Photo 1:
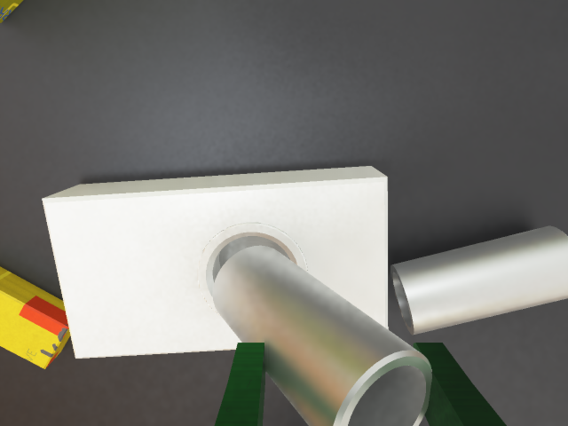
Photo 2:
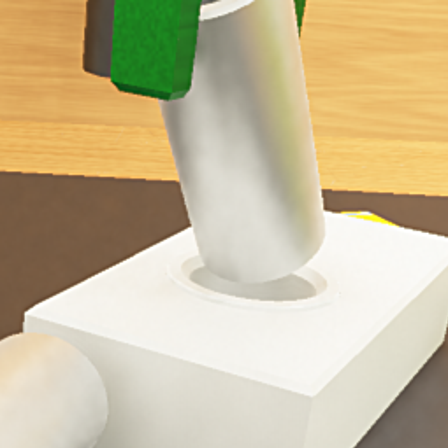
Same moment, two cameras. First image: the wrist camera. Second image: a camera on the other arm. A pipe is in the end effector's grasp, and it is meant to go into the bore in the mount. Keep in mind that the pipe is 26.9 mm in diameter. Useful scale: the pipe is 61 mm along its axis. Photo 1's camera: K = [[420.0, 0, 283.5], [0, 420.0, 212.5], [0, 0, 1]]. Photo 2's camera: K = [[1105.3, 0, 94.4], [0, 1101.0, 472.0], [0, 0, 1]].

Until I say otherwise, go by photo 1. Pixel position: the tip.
[252, 285]
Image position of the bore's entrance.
[252, 276]
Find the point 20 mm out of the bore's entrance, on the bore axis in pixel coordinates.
[247, 303]
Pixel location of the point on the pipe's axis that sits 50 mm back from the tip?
[354, 380]
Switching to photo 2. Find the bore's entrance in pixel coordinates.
[253, 275]
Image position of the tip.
[261, 237]
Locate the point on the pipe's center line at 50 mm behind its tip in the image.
[217, 26]
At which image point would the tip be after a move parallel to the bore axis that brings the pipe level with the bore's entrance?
[255, 276]
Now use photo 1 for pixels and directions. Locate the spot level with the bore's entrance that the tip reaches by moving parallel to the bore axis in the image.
[254, 274]
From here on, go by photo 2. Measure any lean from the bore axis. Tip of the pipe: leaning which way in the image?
Right
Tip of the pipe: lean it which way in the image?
Left
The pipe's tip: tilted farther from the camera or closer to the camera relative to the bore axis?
Farther
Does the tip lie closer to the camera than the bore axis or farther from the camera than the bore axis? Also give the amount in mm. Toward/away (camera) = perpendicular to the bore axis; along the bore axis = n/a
Closer, 0.9 mm
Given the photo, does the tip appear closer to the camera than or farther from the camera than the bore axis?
Closer
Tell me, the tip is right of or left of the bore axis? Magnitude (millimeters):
Right, 0.4 mm
